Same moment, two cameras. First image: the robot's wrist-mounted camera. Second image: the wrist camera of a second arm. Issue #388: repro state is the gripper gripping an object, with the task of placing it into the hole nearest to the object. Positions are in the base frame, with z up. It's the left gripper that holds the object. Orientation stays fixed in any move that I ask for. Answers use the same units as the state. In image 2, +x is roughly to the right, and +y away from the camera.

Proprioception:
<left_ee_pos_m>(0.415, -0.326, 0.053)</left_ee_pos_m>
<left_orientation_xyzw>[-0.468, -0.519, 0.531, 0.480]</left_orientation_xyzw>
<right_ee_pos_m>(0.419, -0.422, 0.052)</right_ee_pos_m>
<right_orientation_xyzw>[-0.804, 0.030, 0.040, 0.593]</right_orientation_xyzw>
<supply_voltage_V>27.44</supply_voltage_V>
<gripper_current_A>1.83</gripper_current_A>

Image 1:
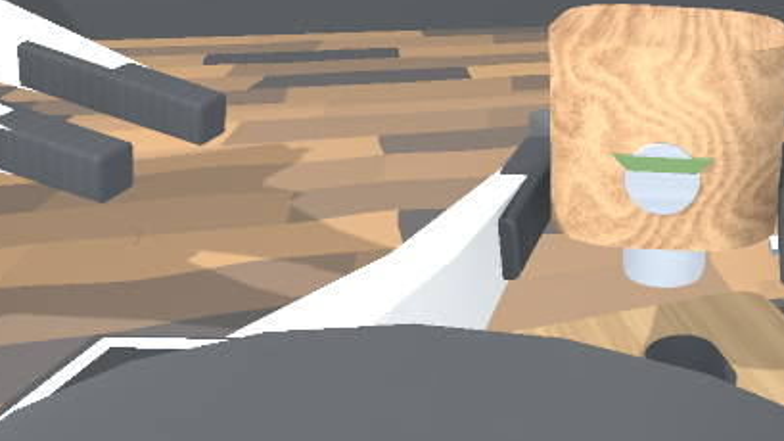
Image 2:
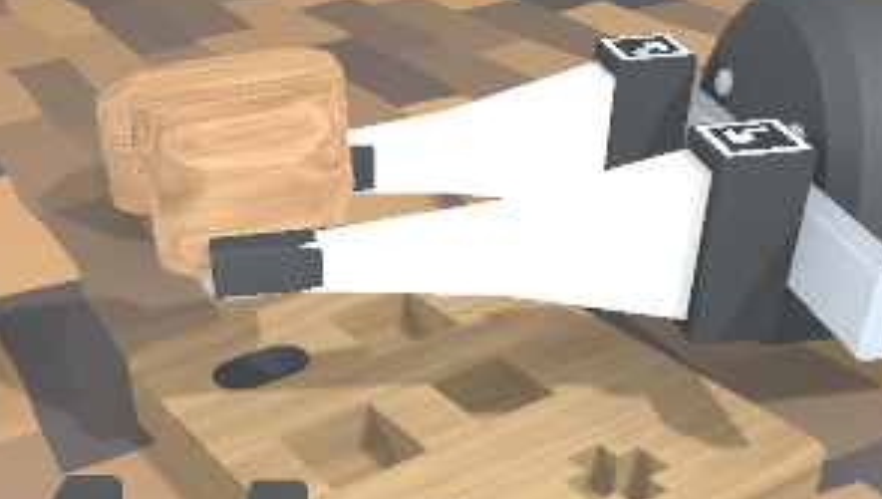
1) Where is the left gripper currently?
(0.415, -0.326, 0.053)
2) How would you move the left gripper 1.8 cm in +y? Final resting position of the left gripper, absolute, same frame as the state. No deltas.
(0.415, -0.308, 0.053)
